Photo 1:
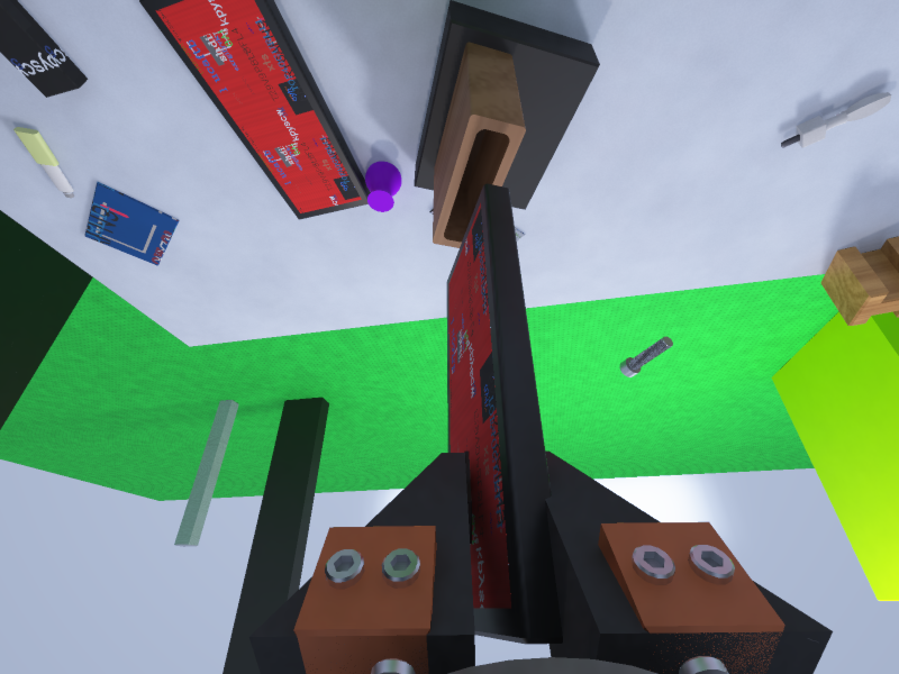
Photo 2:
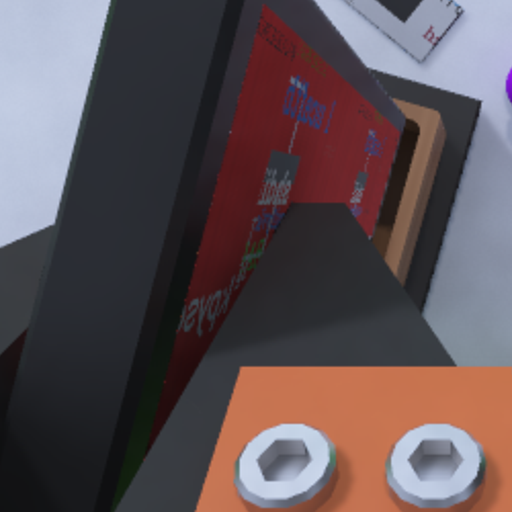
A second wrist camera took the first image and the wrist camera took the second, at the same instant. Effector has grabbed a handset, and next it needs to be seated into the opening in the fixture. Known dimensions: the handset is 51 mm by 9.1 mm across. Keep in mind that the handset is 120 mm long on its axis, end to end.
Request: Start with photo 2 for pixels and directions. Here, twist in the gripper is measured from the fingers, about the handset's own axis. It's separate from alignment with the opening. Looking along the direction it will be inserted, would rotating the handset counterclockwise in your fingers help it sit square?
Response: Yes
